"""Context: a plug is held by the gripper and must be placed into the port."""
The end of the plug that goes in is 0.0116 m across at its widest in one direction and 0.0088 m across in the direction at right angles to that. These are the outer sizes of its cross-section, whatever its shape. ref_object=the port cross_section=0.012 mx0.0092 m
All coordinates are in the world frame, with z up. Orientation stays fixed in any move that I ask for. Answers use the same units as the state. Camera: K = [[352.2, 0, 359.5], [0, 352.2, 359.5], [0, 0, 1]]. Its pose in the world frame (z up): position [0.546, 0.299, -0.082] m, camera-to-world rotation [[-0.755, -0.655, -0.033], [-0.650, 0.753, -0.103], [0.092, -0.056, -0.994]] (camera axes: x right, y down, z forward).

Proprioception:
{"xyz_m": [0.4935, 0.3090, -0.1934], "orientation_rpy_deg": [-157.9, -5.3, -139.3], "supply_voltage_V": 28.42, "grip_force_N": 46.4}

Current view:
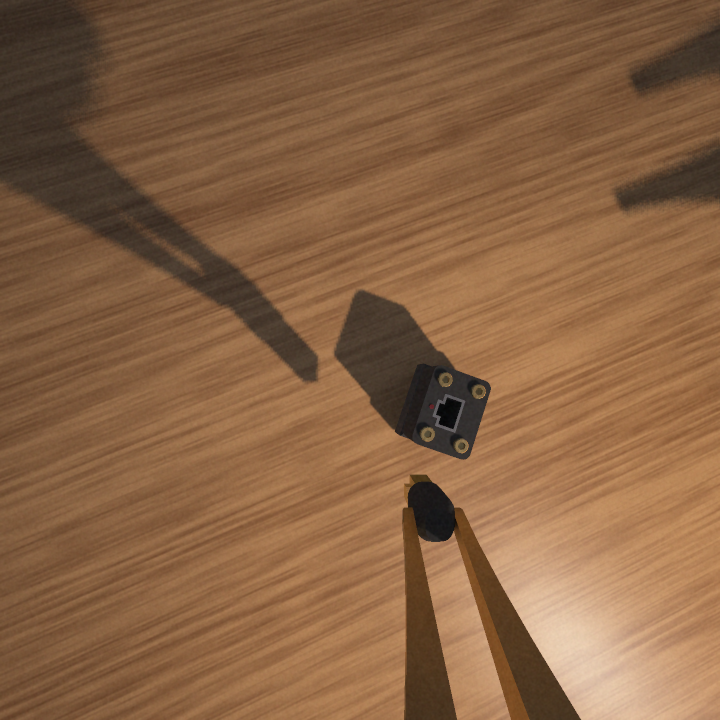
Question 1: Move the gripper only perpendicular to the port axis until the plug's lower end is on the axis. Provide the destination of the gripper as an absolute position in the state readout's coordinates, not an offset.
[0.4995, 0.2766, -0.1934]
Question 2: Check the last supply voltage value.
28.42 V
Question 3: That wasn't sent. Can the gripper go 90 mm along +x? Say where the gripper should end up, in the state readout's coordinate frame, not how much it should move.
[0.5835, 0.3090, -0.1934]
